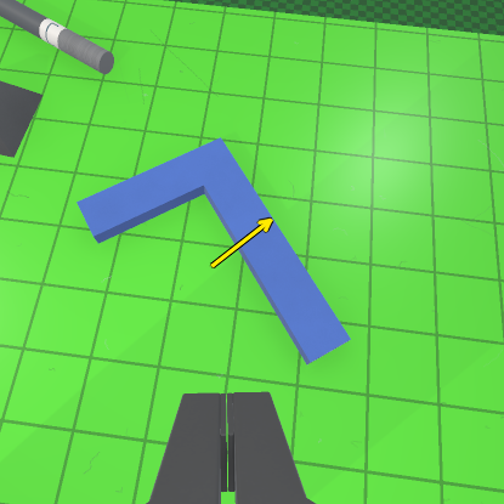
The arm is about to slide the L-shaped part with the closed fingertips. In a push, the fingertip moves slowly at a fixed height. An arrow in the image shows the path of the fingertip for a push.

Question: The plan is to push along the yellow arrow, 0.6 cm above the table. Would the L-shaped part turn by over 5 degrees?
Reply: Yes.
